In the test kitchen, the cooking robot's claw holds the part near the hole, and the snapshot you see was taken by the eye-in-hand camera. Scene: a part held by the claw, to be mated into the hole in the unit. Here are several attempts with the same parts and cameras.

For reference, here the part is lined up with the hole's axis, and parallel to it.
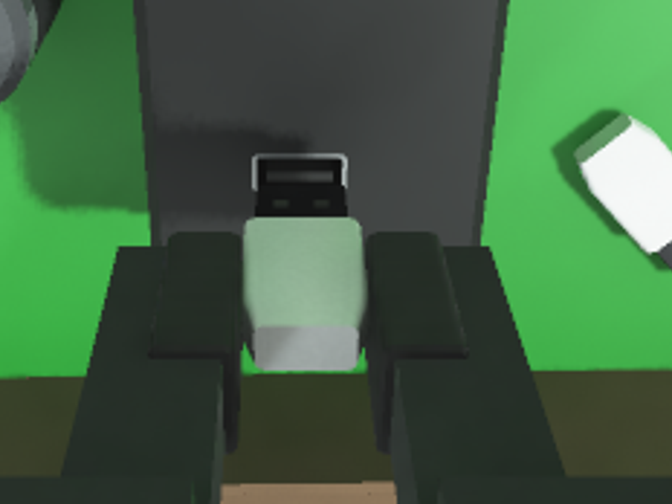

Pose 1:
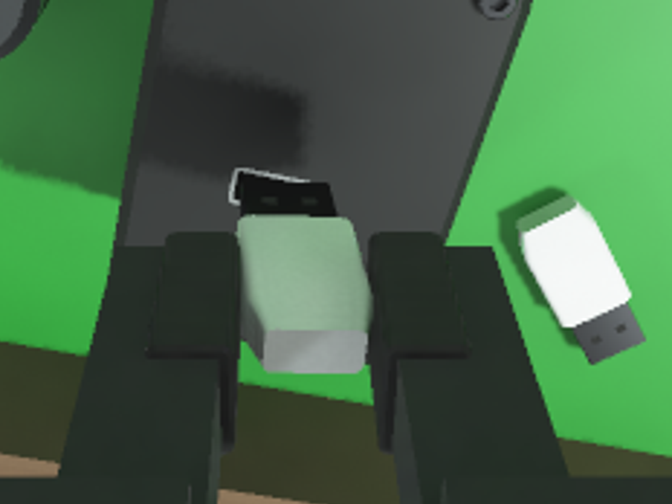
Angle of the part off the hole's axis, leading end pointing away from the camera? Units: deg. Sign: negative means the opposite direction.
-2
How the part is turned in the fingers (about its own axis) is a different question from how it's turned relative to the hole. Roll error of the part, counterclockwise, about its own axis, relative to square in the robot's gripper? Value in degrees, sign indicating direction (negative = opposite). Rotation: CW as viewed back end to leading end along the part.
-5
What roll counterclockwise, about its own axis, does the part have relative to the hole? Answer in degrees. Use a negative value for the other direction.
8
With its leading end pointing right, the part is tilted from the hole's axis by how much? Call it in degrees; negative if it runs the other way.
-5
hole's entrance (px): (276, 193)

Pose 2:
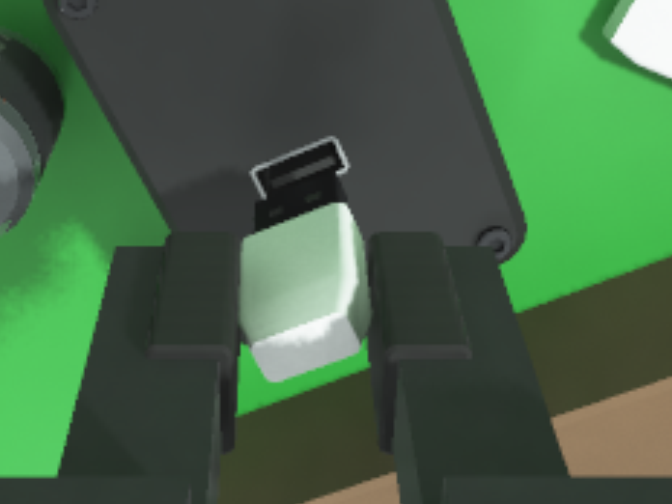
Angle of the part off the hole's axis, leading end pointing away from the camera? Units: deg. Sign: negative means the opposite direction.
0
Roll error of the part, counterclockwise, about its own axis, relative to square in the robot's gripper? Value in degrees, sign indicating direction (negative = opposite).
24
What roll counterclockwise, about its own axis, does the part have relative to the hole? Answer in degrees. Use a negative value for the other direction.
0
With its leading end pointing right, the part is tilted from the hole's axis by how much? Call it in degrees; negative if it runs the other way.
0
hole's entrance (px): (299, 169)

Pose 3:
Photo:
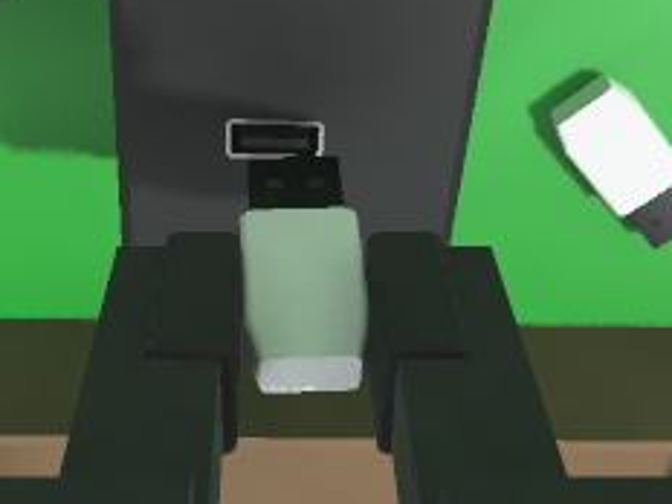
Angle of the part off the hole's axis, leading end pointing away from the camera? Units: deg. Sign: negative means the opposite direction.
-9
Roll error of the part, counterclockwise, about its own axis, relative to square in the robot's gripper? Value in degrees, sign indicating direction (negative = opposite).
0
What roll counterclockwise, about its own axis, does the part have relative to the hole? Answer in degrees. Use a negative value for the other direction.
3
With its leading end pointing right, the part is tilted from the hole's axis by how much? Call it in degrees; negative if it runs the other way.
-1
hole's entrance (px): (274, 139)

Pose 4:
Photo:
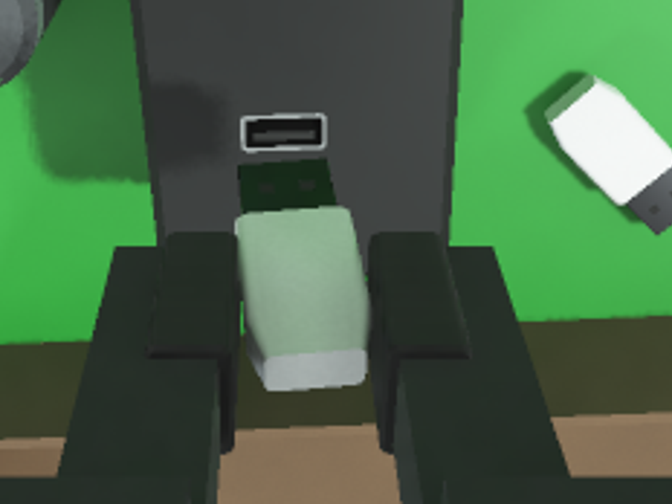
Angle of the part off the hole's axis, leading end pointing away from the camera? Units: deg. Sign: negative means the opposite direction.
-12
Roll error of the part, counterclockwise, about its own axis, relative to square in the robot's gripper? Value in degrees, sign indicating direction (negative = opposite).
1
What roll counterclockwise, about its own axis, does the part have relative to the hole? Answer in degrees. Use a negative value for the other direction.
0
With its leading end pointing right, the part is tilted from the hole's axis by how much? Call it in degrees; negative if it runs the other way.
-6
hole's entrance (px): (283, 132)

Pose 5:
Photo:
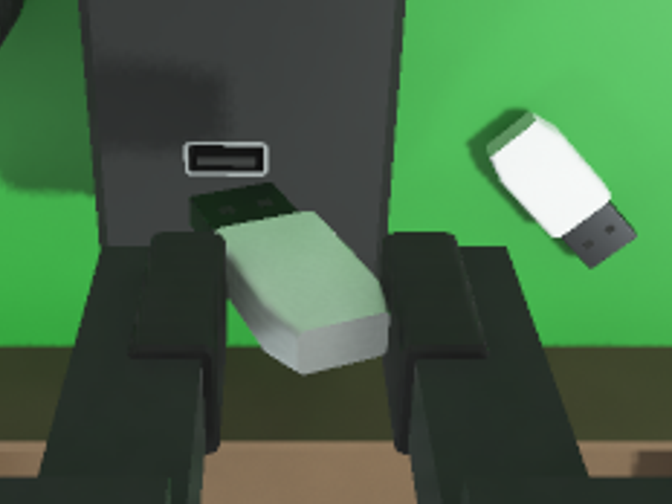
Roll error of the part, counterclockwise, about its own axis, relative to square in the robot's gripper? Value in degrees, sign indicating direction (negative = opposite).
0
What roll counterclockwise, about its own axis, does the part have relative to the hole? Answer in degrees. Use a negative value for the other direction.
1
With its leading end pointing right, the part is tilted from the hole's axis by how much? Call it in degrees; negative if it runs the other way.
-22
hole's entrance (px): (226, 158)
